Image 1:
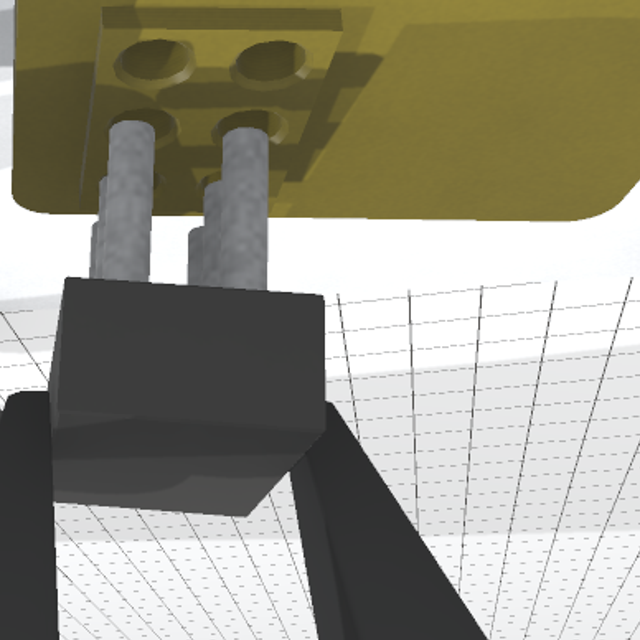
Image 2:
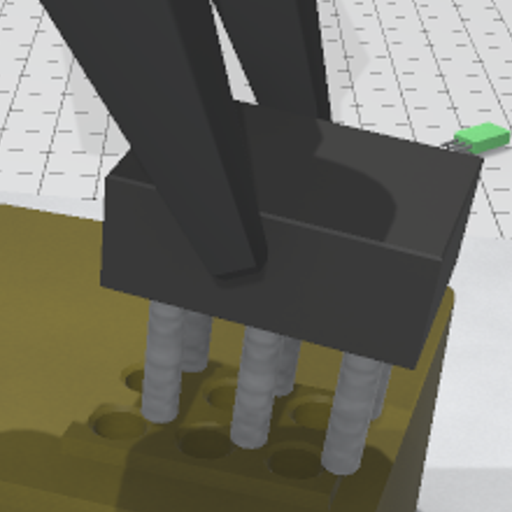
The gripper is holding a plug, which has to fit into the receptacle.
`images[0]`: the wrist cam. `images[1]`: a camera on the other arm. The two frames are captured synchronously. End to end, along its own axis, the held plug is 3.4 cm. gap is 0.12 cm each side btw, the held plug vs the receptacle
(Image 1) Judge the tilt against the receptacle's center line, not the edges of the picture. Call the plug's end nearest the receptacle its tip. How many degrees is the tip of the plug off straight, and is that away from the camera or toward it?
4°, toward the camera
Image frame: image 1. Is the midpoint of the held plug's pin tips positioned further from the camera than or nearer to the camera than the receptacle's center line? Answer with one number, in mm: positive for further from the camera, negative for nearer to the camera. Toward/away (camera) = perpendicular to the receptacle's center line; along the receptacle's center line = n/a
5.7
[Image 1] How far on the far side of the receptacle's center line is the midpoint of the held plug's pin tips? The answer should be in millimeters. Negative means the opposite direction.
5.7
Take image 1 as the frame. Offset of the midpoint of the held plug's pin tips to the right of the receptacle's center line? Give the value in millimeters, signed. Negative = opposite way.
-2.9
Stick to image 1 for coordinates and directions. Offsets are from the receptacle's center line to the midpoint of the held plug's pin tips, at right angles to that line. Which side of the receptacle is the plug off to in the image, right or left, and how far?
Left, 2.9 mm
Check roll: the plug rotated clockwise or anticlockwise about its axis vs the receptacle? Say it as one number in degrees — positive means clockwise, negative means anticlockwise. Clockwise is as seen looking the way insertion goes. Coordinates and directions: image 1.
0
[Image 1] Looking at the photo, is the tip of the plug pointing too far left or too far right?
It's pointing too far right.
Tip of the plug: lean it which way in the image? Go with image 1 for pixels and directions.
Left
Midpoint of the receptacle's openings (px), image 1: [195, 131]
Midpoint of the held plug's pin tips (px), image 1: [172, 186]
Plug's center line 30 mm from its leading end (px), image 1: [165, 435]
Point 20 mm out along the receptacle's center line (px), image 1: [204, 290]
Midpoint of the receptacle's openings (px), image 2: [220, 416]
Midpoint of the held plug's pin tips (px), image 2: [262, 410]
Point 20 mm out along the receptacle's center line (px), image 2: [228, 279]
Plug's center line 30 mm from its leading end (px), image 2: [296, 198]
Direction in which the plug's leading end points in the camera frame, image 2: [-0.08, 0.71, 0.70]
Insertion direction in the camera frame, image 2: [-0.03, 0.77, 0.64]
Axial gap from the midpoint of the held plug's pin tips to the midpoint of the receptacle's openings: 3.5 mm
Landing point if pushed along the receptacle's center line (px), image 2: [260, 433]
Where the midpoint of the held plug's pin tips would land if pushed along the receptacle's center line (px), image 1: [171, 160]
